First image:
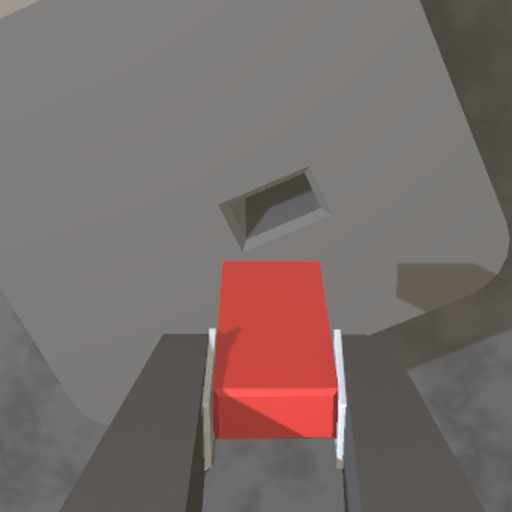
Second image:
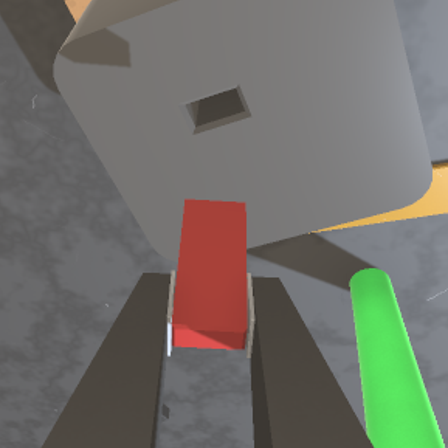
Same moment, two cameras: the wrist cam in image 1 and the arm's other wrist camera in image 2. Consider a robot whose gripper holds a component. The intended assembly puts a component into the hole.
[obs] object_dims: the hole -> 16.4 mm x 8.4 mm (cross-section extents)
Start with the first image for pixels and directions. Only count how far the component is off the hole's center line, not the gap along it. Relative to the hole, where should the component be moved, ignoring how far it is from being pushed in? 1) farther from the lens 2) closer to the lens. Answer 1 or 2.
1
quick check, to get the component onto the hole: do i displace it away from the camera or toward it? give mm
away from the camera, 5.9 mm
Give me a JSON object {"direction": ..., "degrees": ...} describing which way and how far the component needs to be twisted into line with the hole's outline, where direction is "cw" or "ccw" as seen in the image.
{"direction": "ccw", "degrees": 25}
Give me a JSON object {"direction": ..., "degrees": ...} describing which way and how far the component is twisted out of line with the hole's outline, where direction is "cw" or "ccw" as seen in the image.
{"direction": "cw", "degrees": 25}
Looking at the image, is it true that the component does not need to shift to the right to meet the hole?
No
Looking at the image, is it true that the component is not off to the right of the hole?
Yes
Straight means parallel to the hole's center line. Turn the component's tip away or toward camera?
toward
